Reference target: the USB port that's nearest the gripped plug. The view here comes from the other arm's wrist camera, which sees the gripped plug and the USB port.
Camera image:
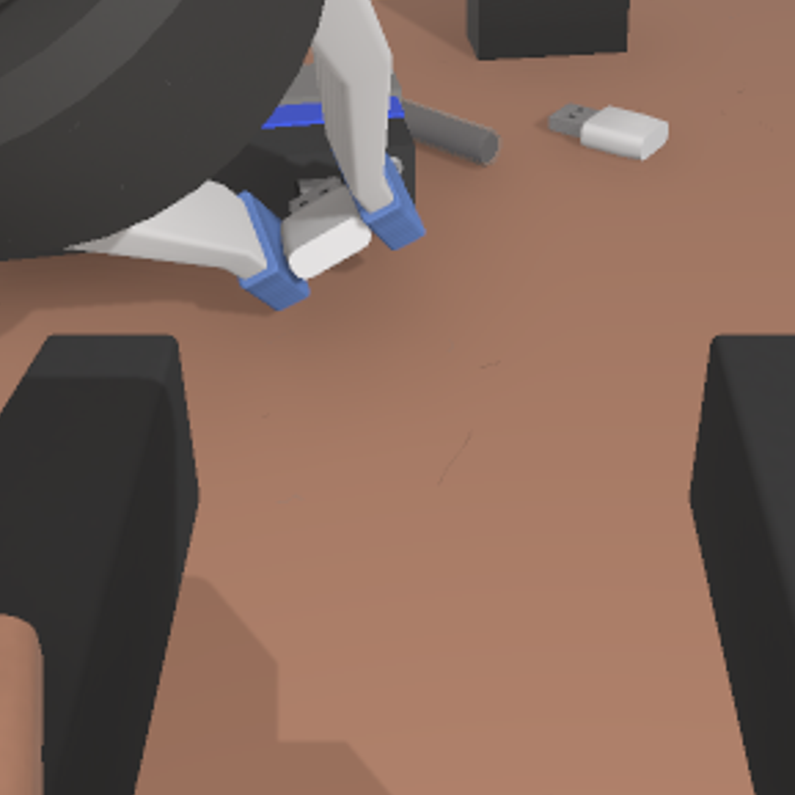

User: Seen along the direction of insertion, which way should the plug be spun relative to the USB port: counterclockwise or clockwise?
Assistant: It should be spun clockwise.
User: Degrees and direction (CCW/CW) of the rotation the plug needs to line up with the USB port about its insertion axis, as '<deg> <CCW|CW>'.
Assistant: 26 CW
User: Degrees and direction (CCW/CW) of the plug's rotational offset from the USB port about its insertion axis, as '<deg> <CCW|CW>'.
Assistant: 26 CCW
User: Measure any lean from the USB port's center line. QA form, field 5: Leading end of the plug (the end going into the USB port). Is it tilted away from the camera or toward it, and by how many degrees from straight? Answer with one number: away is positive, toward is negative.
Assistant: 7°
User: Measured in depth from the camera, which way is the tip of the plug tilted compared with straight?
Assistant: Away from the camera
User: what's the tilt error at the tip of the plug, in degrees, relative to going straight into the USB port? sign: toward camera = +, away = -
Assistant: -7°
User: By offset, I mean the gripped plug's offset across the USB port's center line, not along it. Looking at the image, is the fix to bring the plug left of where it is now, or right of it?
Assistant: The fix is to bring it right.
